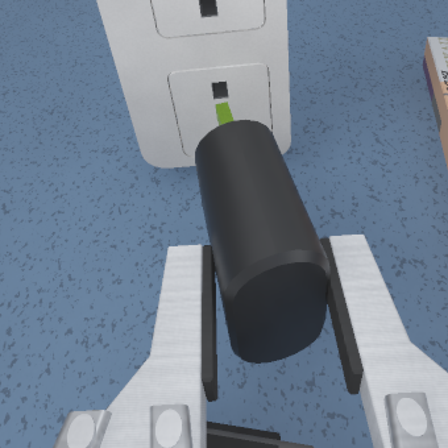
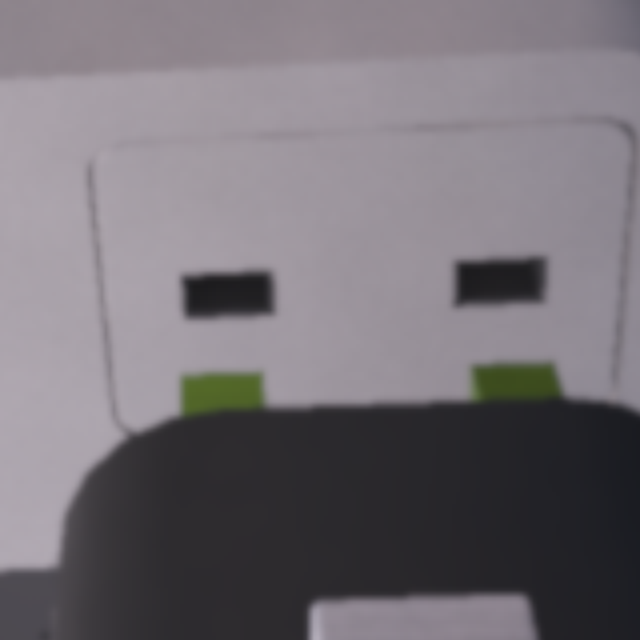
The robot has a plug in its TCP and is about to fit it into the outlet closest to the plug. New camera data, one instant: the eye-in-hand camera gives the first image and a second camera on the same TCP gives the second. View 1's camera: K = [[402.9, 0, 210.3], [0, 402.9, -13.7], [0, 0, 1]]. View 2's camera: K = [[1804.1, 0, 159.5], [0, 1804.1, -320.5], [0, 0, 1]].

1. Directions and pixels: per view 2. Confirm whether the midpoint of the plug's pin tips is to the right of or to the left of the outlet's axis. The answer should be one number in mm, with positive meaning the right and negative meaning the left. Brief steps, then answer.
Tip at (366, 385), outlet at (364, 288)
Gap along the axis ≈ 9.6 mm
Pushed straight in, it lands at (353, 287)
Its miss has a component of 11.0 px to the left
Scale that way ≈ 12.38 px/mm
Offset = 11.0 / 12.38 = 0.9 mm
=> -0.9
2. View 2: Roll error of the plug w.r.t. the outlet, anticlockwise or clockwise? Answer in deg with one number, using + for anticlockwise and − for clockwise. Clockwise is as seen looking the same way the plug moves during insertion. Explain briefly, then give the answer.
Across its tip, its midline runs from (180, 391) to (551, 378)
Matched to the outlet, that would run from (180, 394) to (551, 375)
So it's rolled about 1° clockwise
=> -1
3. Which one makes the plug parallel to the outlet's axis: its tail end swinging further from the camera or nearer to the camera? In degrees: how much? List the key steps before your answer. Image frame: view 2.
Tip at (366, 385)
10 mm back along its center line: (382, 479)
If it were straight, that would be at (381, 500)
The difference has a component of 18.2 px nearer to the camera
At about 9.3 px/mm, that's 18.2 / 9.3 = 2.0 mm
Its tail end leans asin(2.0 / 10) = 12° that way, so its tip points further from the camera
=> Further, 12°
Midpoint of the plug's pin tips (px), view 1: (224, 133)
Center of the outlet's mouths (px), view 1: (223, 113)
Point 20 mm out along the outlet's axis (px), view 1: (225, 161)
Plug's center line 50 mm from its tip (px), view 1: (276, 302)
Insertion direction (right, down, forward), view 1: [-0.01, -0.48, 0.88]
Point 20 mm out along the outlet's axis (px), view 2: (394, 505)
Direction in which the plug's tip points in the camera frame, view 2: [0.00, -0.29, 0.96]
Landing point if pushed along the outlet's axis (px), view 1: (223, 111)
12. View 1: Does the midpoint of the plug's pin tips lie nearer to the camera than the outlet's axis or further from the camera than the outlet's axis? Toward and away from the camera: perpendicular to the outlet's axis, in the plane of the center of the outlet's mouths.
Nearer
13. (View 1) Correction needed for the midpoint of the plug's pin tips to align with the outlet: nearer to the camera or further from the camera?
Further
